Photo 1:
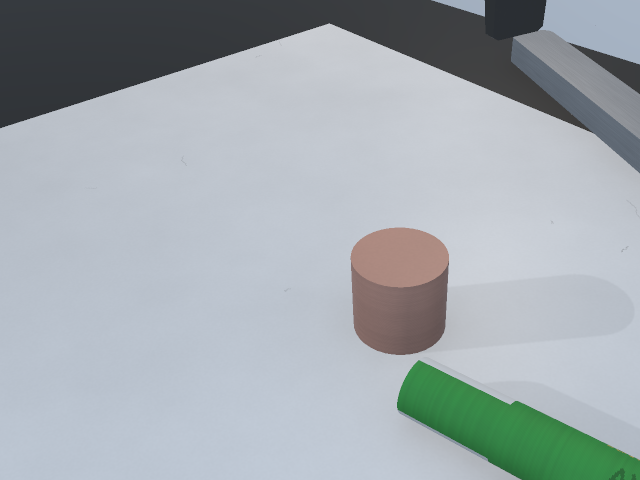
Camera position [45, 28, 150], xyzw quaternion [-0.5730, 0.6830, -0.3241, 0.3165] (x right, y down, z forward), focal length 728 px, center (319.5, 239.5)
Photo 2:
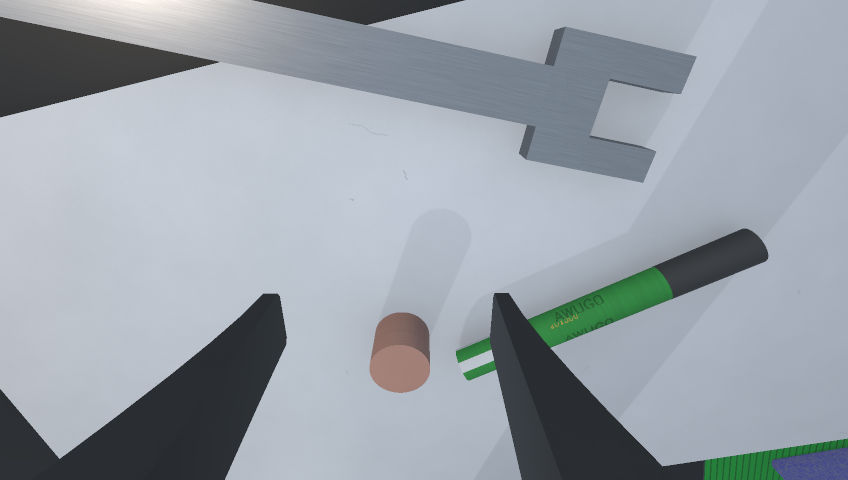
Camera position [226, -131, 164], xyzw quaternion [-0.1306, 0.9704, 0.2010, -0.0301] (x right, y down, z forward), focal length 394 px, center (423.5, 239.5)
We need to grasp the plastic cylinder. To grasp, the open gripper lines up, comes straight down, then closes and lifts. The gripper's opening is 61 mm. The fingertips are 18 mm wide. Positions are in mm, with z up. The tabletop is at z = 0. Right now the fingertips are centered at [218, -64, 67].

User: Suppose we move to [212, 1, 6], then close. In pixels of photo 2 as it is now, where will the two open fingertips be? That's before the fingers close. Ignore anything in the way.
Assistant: [317, 354] and [439, 354]

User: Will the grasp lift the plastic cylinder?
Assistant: Yes.
